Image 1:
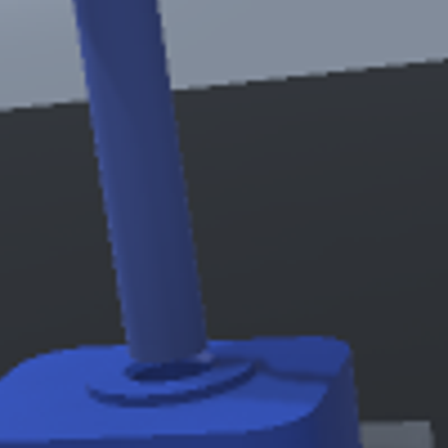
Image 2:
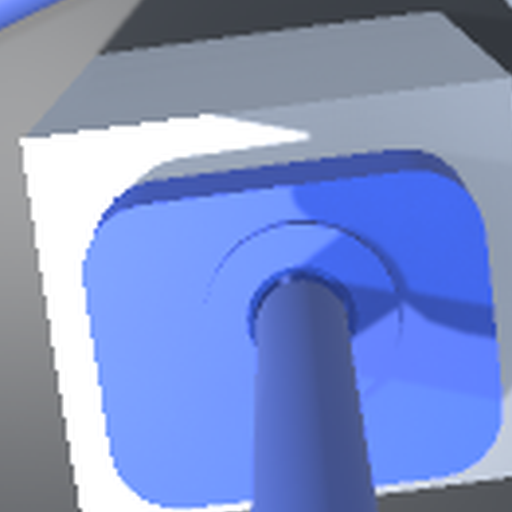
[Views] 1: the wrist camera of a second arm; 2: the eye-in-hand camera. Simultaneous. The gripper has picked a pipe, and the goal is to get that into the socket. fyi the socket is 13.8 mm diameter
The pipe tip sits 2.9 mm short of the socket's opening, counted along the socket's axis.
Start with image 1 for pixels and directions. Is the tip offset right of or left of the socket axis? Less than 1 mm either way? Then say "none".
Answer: none
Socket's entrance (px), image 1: [171, 366]
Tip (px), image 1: [168, 350]
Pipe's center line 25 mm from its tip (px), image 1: [147, 206]
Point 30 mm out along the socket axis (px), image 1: [145, 194]
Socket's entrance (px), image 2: [302, 320]
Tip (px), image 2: [301, 324]
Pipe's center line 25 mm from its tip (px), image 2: [305, 374]
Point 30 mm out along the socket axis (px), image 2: [306, 378]
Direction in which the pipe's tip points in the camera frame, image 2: [0.01, -0.21, 0.98]
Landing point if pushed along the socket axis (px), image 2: [301, 319]
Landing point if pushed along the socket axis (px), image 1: [171, 366]
